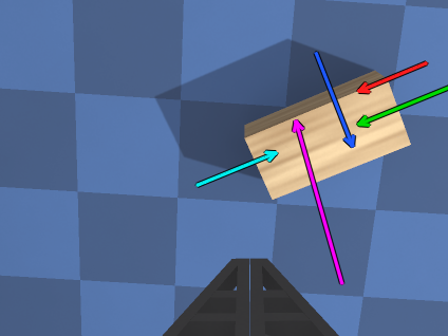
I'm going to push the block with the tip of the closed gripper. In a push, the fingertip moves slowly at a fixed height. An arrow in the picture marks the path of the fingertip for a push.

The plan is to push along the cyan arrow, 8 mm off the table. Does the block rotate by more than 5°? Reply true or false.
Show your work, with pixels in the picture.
The push goes from (197, 185) to (275, 153).
In the picture, it goes mostly right.
The center of mass is at (324, 134).
The push's line passes through the center of mass.
Pushing right, through the center of mass, slides it with almost no turn.
Answer: false
